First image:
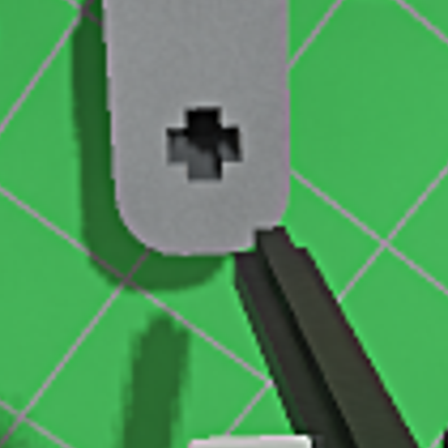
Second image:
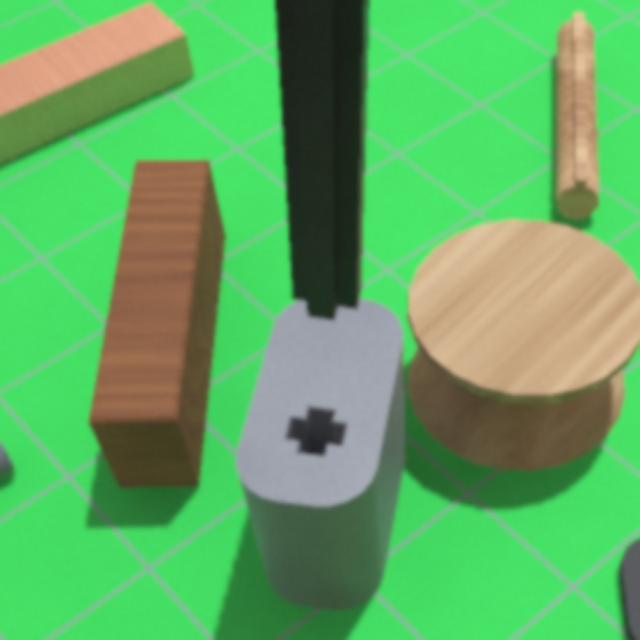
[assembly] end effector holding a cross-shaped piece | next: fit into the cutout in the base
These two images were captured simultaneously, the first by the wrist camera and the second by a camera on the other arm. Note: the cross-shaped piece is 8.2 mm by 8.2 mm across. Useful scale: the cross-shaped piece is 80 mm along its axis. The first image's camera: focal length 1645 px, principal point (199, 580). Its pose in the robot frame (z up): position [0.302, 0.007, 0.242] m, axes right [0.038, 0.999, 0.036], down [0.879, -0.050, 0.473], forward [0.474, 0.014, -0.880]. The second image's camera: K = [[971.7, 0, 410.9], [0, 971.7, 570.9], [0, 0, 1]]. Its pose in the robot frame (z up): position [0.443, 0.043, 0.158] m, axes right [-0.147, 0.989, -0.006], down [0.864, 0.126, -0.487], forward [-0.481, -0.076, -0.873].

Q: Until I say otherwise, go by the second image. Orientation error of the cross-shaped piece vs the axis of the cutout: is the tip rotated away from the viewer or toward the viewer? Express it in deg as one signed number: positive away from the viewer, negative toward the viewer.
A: 1
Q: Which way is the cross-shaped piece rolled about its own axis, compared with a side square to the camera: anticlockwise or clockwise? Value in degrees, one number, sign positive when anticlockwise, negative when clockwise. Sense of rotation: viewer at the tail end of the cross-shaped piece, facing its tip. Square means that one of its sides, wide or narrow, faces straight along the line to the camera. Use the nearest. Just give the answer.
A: -11
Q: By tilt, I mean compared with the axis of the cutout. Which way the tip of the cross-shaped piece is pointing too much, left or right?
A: It points too much to the left.
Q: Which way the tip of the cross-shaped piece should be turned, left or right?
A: It should be turned to the right.
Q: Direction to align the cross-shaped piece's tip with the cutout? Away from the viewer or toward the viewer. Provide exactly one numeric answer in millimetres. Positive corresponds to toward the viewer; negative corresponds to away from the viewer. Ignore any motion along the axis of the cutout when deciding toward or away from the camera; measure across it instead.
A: -6.1
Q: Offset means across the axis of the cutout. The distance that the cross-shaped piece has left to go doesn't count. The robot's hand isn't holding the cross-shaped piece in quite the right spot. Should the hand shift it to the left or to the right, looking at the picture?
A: It should shift it to the left.
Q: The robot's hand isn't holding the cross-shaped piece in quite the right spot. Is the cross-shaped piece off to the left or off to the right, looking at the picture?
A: It's off to the right.
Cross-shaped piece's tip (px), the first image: (269, 264)
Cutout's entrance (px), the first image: (204, 145)
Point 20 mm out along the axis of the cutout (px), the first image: (211, 187)
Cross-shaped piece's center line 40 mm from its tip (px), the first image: (336, 403)
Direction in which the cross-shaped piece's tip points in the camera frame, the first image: [-0.11, -0.47, 0.88]
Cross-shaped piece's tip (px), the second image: (327, 294)
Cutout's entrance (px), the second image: (316, 430)
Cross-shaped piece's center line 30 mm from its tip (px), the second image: (323, 70)
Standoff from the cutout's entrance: 34.8 mm
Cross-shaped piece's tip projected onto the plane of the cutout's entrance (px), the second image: (345, 458)
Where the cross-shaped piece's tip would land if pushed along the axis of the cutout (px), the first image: (249, 181)
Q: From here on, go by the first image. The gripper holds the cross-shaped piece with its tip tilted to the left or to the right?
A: The tip is tilted to the left.
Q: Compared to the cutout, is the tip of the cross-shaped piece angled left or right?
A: Left.
